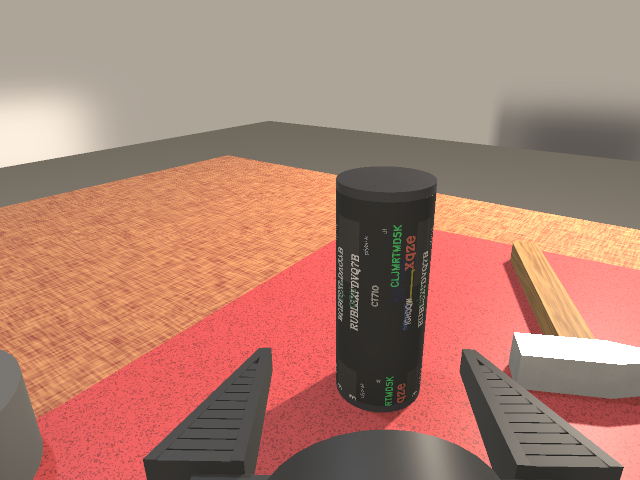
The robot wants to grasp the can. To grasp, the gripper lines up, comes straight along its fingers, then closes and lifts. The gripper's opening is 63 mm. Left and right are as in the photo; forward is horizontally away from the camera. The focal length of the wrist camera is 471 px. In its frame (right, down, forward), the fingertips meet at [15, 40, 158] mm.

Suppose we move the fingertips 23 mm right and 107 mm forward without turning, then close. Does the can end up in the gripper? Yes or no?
Yes

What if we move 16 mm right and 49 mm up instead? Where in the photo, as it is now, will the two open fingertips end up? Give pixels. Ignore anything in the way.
[315, 222] and [530, 222]

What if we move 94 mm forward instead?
[289, 248] and [410, 248]

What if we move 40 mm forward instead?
[281, 300] and [434, 301]

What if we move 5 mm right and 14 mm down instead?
[288, 391] and [471, 393]

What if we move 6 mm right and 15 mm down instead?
[290, 393] and [472, 395]

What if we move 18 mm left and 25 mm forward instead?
[231, 320] and [395, 321]

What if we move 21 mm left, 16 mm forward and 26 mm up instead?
[210, 269] and [393, 269]
